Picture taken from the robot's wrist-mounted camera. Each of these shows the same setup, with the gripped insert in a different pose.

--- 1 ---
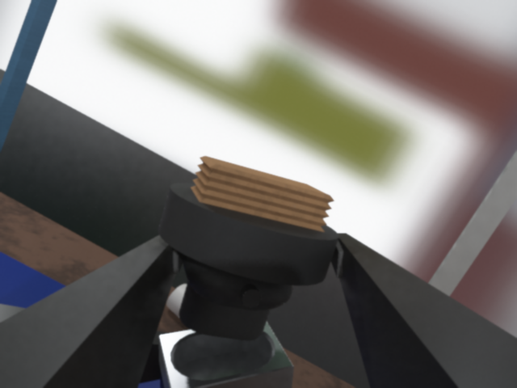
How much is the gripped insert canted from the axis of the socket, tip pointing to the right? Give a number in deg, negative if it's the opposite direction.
-15

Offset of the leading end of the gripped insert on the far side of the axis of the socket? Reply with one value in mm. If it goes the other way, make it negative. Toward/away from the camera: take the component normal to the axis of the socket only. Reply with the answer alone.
4.6

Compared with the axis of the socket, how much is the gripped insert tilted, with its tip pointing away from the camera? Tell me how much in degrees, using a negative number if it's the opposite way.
-11

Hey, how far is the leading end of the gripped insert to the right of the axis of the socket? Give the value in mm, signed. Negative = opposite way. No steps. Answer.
-1.3

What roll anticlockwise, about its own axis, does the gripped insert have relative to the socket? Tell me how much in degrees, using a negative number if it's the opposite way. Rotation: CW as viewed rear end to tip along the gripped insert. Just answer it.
-6
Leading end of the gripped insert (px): (220, 324)
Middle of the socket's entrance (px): (223, 349)
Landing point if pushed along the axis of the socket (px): (220, 340)
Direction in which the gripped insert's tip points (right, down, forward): [-0.29, 0.95, 0.13]

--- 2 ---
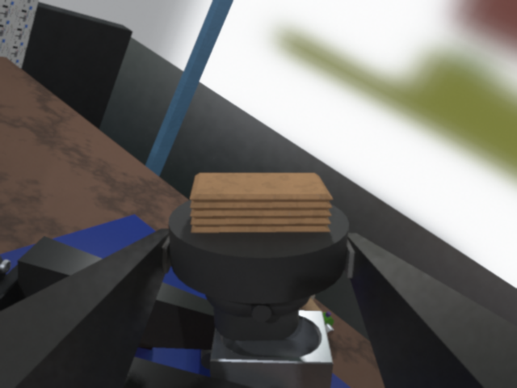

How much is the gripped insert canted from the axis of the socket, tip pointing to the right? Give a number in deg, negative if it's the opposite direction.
0

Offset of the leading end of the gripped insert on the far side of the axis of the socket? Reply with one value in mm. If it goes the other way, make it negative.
3.4

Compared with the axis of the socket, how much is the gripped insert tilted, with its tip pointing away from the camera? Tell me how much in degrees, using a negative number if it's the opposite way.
0

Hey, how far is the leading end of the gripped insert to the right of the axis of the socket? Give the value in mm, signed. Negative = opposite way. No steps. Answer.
-5.3

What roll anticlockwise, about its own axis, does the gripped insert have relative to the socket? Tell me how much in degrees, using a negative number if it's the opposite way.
4
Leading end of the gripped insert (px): (256, 324)
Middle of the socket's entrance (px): (270, 333)
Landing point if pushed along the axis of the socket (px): (256, 326)
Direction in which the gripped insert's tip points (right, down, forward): [-0.02, 0.94, 0.35]
